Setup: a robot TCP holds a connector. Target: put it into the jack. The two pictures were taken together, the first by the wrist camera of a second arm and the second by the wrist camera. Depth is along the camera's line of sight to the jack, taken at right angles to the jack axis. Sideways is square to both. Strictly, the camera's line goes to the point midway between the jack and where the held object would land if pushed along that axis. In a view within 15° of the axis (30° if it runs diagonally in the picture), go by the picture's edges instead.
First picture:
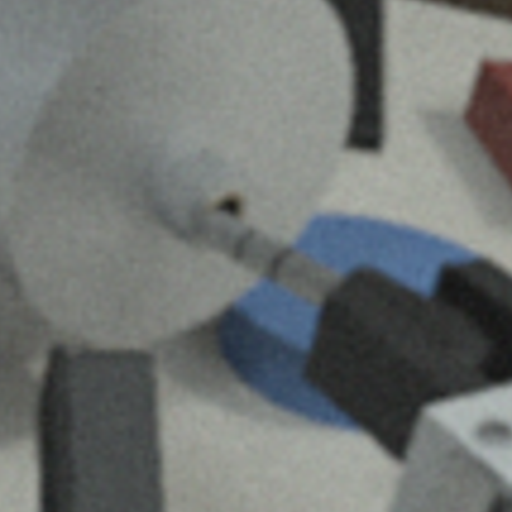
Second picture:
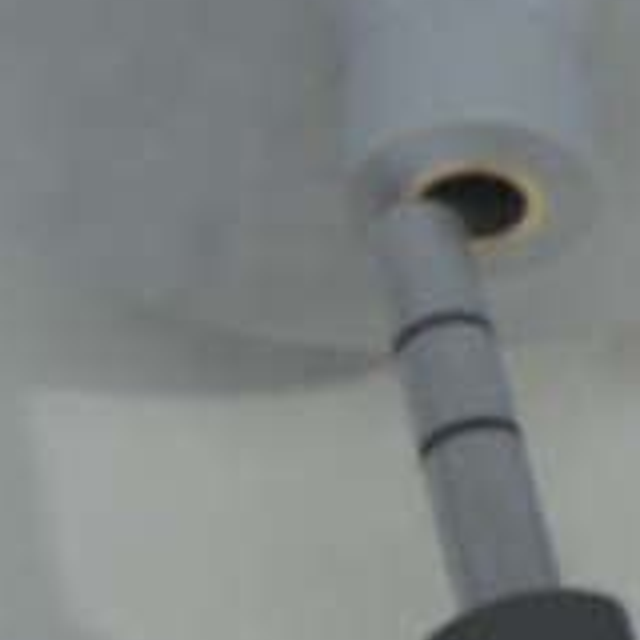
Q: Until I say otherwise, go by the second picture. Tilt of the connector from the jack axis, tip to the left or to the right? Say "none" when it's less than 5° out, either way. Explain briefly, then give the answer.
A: Tip at (412, 222)
20 mm back along its center line: (483, 495)
If it were straight, that would be at (419, 505)
The difference has a component of 64.0 px to the right
At about 16.87 px/mm, that's 64.0 / 16.87 = 3.8 mm
Its back end leans asin(3.8 / 20) = 11° that way, so its tip points to the left
Final answer: left

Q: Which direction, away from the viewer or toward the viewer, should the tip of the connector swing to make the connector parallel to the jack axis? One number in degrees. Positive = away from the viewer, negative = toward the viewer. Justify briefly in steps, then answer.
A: If it were straight, the connector would be seen about 54° from end-on
It's seen about 54° from end-on
Its back end leans 54 - 54 = 0°
Final answer: 0

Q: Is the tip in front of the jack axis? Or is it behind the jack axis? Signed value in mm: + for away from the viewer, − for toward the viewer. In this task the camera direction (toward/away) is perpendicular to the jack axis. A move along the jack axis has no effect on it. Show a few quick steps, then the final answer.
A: The second picture: tip at (412, 222), jack at (472, 206)
The first picture: tip at (208, 224), jack at (225, 215)
Let g be the gap along the axis, d the offset away from the second picture's camera, and s the offset to the right in the second picture
s ≈ -3.8 mm
In the second picture it looks 0.9 mm out along the axis: 0.8 g + 0.6 d + 0.01 s = 0.9
In the first picture it looks 2.9 mm across the axis (down is positive): 0.82 d - 0.58 s = 2.9
Solving: g = 0.5 mm, d = 0.8 mm
Final answer: 0.8
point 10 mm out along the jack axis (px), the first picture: (261, 242)
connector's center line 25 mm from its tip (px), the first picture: (323, 287)
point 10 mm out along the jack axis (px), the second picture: (477, 343)
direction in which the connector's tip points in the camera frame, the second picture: [-0.24, -0.91, 0.35]
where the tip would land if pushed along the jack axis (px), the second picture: (411, 215)
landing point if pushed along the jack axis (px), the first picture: (206, 222)

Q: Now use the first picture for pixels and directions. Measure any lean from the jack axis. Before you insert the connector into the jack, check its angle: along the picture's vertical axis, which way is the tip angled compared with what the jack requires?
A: Down

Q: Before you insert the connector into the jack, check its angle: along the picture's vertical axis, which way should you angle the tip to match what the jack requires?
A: Up
